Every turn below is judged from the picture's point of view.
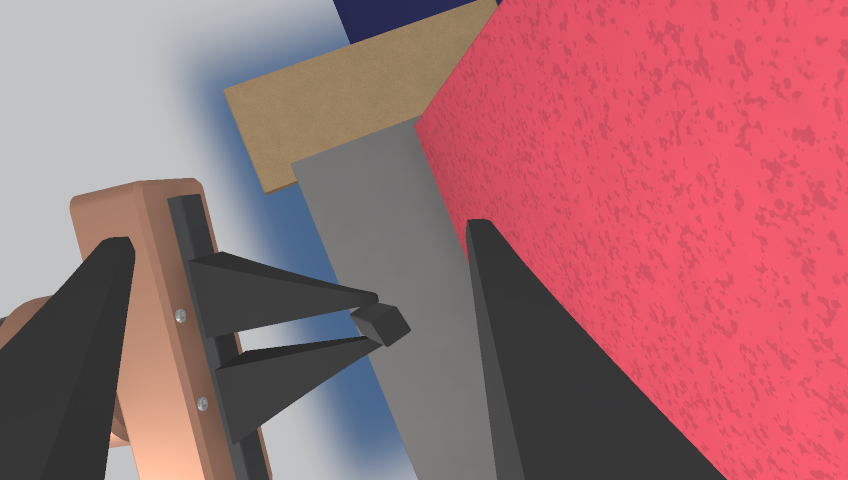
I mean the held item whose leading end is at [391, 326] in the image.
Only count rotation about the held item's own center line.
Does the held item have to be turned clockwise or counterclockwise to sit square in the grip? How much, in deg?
clockwise, 20°

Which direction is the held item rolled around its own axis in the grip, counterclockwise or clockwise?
counterclockwise
